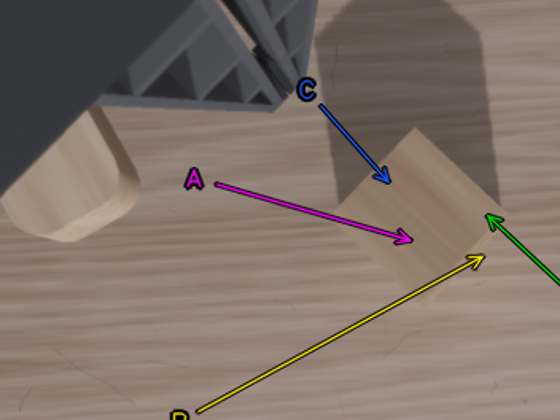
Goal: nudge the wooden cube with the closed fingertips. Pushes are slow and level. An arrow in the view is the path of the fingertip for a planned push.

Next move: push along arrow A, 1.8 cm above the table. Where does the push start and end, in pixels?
From (216, 184) to (410, 240)

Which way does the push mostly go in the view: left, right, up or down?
right

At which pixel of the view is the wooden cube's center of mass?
(420, 221)

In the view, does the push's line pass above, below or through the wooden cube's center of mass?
Below it

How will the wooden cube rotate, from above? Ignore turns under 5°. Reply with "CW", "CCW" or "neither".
CCW
